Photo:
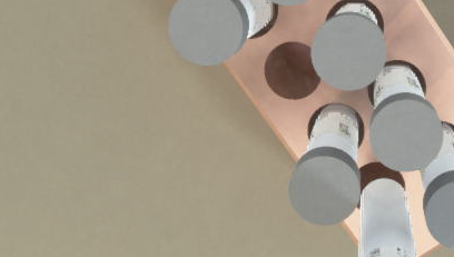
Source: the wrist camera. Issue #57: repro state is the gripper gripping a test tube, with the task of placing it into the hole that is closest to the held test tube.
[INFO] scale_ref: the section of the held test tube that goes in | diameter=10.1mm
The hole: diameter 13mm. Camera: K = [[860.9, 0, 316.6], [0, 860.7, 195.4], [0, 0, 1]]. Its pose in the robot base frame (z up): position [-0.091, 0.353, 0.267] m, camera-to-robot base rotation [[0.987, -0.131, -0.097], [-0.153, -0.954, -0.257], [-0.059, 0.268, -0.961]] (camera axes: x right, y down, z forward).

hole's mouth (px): (377, 189)

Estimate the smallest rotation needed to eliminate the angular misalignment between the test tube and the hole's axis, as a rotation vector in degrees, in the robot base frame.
[0, 0, 0]

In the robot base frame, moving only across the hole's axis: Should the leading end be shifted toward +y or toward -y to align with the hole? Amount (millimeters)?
0 mm
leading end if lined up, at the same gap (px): (377, 202)

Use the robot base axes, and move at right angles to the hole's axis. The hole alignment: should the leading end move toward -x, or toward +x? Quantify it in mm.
-x, 1 mm

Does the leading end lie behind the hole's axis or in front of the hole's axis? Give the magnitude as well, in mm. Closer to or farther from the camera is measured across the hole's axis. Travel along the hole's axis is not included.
in front, 1 mm

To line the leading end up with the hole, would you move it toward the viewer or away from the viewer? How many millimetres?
away, 1 mm
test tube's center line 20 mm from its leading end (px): (385, 227)
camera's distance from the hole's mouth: 19.8 cm
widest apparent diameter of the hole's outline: 57 px
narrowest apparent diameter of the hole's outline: 54 px
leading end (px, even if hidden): (383, 199)
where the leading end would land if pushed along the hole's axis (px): (383, 186)
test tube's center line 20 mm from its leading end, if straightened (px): (385, 227)

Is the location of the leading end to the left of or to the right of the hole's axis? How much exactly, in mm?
right, 1 mm

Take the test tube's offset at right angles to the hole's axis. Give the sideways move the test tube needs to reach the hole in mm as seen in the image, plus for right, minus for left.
-1 mm
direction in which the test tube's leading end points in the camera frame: [0.06, -0.27, 0.96]
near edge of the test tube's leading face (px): (382, 179)
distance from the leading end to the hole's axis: 1 mm
